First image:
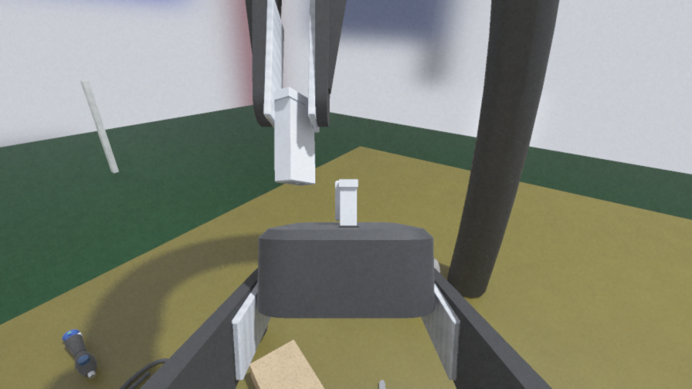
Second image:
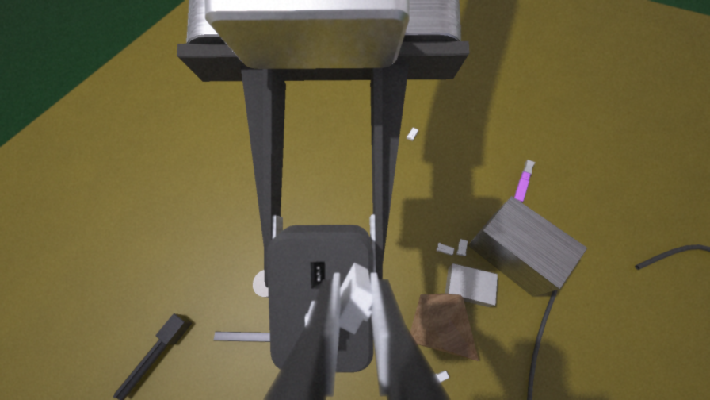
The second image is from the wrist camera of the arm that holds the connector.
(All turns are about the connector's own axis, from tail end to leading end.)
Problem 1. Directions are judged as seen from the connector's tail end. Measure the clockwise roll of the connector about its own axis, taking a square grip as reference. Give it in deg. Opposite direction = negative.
29
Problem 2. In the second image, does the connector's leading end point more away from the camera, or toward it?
away
